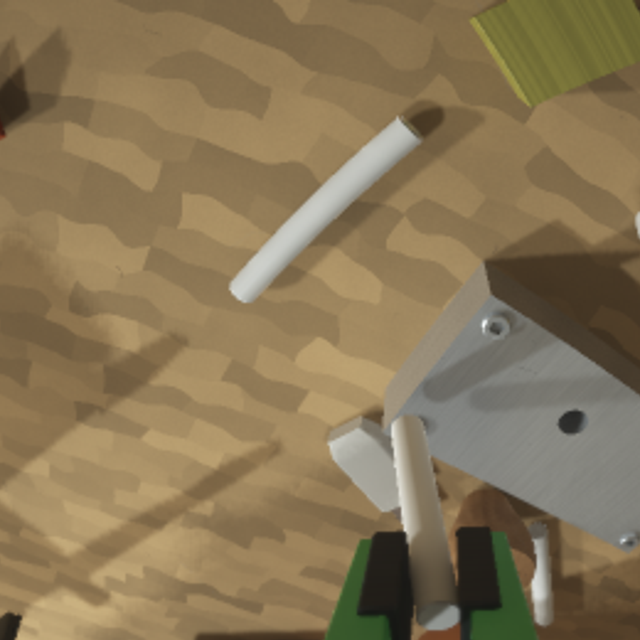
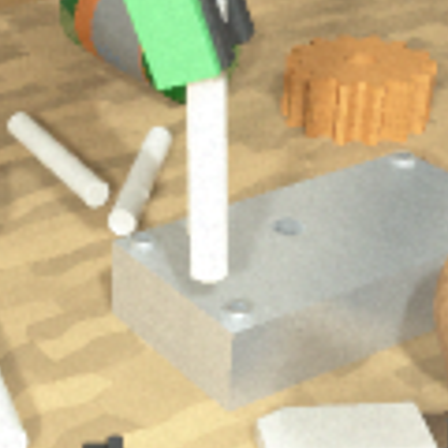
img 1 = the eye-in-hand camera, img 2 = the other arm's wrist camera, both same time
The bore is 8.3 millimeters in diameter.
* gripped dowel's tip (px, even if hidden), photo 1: [407, 427]
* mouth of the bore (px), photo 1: [573, 422]
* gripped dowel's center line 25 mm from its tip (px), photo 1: [418, 491]
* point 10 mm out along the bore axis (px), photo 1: [580, 446]
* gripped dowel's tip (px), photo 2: [209, 274]
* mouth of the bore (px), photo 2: [288, 226]
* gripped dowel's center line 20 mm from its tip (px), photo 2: [207, 187]
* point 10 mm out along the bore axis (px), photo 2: [291, 190]
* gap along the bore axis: 8.6 mm
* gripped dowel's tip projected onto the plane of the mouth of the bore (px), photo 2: [207, 308]
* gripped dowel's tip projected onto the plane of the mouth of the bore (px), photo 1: [408, 407]
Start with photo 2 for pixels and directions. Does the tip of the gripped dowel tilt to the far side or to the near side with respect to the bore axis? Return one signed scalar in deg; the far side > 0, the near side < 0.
-7
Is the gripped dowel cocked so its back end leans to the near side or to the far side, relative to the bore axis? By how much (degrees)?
7° to the far side
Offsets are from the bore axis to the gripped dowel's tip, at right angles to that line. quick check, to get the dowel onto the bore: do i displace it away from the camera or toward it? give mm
away from the camera, 40.2 mm
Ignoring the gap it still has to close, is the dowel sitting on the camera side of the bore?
Yes
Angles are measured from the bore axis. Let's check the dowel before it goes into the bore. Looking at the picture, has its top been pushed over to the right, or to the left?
Left
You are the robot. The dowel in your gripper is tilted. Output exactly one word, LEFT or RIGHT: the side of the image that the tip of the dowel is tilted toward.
RIGHT
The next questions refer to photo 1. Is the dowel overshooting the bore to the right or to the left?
left
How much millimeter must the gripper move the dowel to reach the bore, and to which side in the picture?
41.7 mm to the right
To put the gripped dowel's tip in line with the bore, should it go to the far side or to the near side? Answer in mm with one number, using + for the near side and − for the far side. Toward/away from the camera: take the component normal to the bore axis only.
-13.1
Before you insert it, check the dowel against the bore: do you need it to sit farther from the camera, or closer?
Farther
